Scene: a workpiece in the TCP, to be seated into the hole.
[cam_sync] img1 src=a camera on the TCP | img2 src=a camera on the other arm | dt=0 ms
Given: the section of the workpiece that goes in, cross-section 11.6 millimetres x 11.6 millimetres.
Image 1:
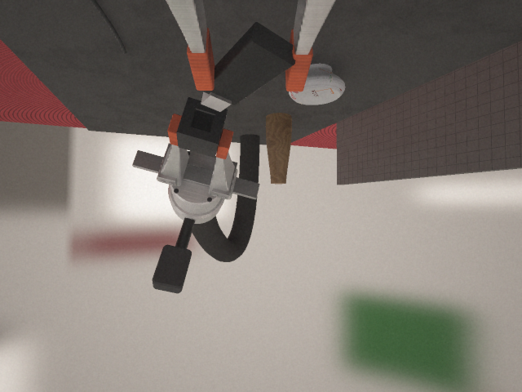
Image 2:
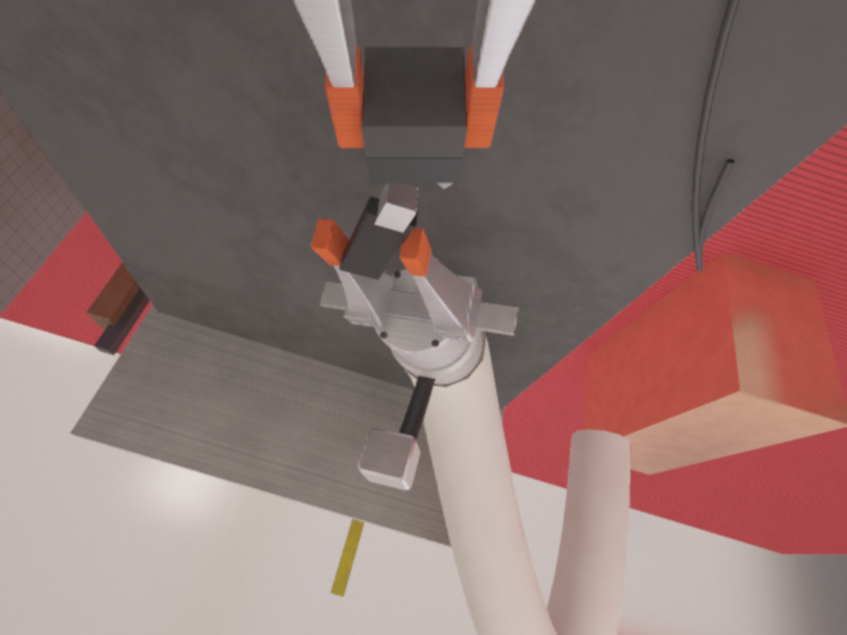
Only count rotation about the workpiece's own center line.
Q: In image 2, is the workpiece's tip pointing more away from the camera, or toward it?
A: toward
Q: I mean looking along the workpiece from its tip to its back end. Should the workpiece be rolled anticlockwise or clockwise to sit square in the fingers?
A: clockwise
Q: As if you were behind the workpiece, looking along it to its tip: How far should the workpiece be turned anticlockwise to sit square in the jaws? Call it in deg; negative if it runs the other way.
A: 10.6
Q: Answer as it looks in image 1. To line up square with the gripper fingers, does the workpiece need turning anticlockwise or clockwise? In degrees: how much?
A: anticlockwise, 10.6°
